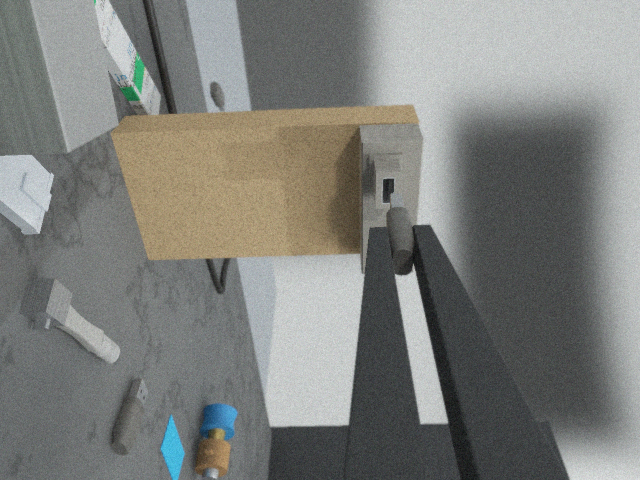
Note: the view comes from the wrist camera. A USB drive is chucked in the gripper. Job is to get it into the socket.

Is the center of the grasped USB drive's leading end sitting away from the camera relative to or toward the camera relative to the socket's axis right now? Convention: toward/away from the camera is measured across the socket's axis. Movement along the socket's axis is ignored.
Toward

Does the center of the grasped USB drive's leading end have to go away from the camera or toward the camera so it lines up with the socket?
Away
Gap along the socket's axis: 30.1 mm
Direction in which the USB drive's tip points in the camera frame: [0.06, -0.58, 0.82]

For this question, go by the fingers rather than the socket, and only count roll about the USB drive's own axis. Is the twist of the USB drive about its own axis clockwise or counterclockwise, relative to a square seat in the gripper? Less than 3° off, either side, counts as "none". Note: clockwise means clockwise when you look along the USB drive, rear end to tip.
none
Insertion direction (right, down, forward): [0.01, -0.58, 0.82]
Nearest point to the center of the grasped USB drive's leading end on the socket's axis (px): (395, 228)
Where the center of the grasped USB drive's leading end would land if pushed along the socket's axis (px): (388, 170)

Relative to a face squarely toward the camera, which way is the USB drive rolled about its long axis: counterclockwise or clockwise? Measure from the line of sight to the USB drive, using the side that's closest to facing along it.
Clockwise

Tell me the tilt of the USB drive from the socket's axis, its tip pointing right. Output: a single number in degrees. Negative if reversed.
2

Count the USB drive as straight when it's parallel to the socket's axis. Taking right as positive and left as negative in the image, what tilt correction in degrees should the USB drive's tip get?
-2°
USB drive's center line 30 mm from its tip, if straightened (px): (405, 252)
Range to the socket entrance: 23.5 cm
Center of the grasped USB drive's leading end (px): (395, 206)
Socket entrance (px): (388, 190)
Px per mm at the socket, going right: 2.2
